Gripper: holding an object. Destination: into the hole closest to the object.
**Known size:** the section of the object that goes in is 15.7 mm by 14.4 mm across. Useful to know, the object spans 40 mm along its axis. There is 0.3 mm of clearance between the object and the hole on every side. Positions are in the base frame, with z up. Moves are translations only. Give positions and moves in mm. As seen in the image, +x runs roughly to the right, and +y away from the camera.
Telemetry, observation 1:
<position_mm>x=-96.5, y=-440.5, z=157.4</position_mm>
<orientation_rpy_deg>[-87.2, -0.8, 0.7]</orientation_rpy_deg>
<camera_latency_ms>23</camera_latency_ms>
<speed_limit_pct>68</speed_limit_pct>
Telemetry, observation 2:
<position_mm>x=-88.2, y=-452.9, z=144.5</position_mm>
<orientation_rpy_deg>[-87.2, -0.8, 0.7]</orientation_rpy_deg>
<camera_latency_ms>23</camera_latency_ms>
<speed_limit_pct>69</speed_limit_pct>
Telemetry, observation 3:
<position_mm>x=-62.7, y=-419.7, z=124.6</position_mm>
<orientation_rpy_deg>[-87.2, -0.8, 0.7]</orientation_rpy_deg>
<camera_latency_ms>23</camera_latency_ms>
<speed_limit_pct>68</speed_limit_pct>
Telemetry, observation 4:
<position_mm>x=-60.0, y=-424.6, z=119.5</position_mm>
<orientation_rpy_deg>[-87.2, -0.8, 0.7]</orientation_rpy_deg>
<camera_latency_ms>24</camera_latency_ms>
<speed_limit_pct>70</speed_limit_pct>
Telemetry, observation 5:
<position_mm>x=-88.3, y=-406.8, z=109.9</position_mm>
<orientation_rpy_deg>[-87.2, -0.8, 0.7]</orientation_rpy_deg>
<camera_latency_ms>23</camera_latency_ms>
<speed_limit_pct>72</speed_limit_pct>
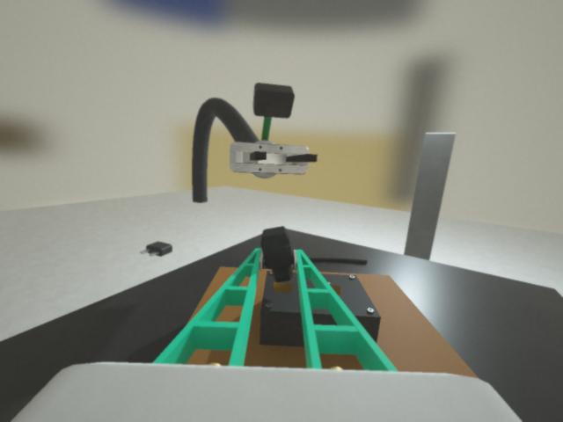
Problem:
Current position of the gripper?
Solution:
x=-88.3, y=-406.8, z=109.9
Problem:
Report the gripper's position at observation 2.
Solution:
x=-88.2, y=-452.9, z=144.5
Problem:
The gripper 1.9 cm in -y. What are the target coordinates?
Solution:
x=-88.3, y=-425.8, z=109.9
